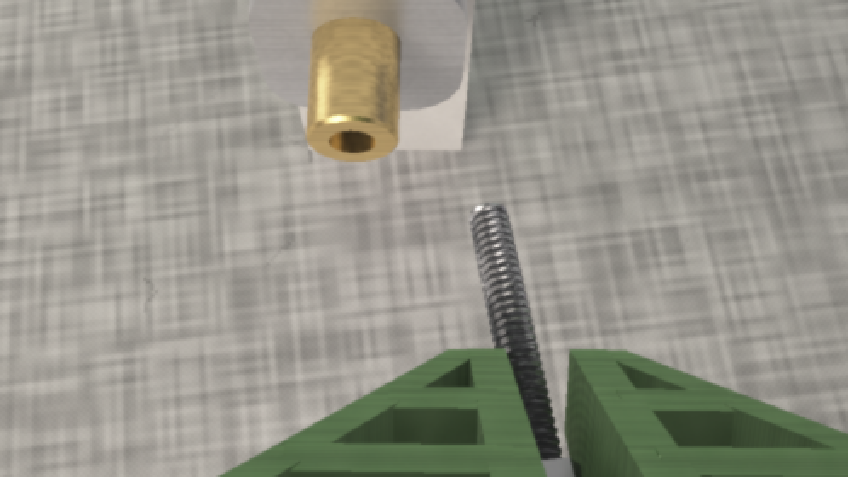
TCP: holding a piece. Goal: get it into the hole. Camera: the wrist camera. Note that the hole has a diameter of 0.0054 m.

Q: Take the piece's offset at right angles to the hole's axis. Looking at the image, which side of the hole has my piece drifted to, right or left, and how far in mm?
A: Right, 14.3 mm
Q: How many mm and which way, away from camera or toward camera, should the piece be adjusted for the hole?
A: 9.9 mm away from the camera.
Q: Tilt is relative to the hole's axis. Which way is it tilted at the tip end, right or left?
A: left
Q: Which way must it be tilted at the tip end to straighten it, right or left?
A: right
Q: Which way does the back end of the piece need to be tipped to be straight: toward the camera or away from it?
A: The back end needs to be tipped away from the camera.
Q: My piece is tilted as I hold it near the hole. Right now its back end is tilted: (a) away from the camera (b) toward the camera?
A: b
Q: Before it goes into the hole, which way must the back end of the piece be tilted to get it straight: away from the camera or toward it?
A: The back end must be tilted 15° away from the camera.
